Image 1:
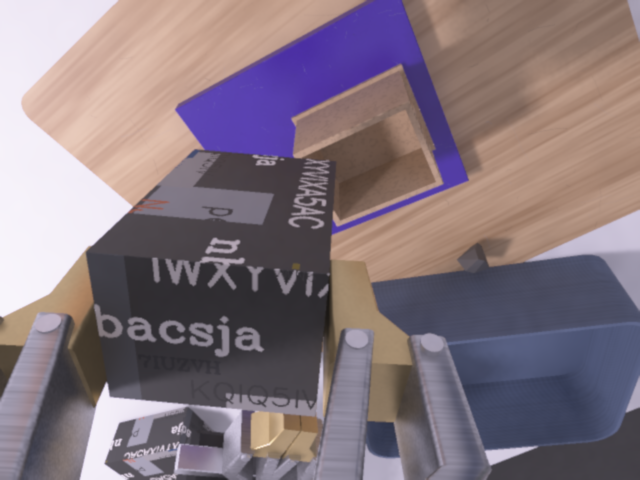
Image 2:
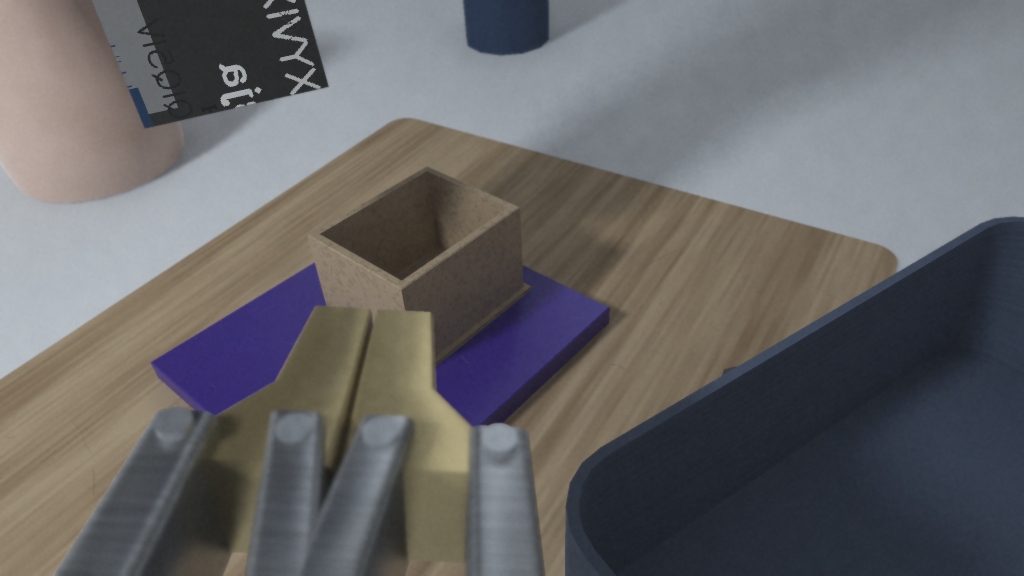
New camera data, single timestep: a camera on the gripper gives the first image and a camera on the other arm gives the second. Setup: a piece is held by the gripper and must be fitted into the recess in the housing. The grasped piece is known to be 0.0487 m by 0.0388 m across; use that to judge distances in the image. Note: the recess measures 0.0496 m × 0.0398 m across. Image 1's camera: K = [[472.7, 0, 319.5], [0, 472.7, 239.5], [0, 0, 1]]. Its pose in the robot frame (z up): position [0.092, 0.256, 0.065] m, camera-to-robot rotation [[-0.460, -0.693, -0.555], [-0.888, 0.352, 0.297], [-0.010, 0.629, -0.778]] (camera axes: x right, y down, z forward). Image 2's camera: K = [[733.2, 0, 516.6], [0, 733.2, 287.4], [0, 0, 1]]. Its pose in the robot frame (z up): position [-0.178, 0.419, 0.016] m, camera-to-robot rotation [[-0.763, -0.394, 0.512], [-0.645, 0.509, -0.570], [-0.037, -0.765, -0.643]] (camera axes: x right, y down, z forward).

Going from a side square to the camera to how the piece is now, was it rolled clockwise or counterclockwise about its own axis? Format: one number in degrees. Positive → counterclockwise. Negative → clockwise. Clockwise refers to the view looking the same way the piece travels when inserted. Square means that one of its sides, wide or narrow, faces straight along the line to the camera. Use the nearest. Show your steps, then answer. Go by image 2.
Across its leading end, its midline runs from (154, 112) to (324, 74)
Square to the camera, that would run from (153, 114) to (323, 73)
So it's rolled about 5° clockwise
Answer: -5
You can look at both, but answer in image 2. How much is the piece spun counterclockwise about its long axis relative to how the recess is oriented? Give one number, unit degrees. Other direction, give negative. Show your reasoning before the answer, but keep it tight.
Across its leading end, its midline runs from (154, 112) to (324, 74)
Matched to the recess, that would run from (161, 119) to (309, 70)
So it's rolled about 31° clockwise
Answer: -31
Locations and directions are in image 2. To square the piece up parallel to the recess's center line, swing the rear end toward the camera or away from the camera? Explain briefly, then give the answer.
Leading end at (240, 93)
20 mm back along its center line: (216, 21)
If it were straight, that would be at (220, 24)
The difference has a component of 5.3 px away from the camera
At about 1.24 px/mm, that's 5.3 / 1.24 = 4.3 mm
Its rear end leans asin(4.3 / 20) = 12° that way, so its leading end points toward the camera
Answer: toward
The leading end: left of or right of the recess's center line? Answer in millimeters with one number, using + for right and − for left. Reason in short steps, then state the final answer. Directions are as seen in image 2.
Leading end at (240, 93), recess at (415, 220)
Gap along the axis ≈ 49.2 mm
Pushed straight in, it lands at (282, 231)
Its miss has a component of 132.6 px left
Scale that way ≈ 3.05 px/mm
Offset = 132.6 / 3.05 = 43.5 mm
Answer: -43.5
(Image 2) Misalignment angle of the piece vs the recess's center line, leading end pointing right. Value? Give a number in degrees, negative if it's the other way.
3
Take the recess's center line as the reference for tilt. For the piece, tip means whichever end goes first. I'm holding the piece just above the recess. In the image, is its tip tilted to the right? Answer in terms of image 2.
Yes
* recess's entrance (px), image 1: (370, 169)
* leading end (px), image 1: (264, 207)
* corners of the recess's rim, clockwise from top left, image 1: (301, 157), (405, 109), (436, 181), (340, 220)
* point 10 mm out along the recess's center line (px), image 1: (371, 181)
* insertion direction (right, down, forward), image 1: [0.01, -0.63, 0.78]
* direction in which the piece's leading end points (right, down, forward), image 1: [0.05, -0.44, 0.90]
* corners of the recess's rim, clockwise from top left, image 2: (319, 233), (426, 171), (508, 207), (401, 280)
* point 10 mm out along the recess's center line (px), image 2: (411, 195)
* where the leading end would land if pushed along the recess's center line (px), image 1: (275, 143)
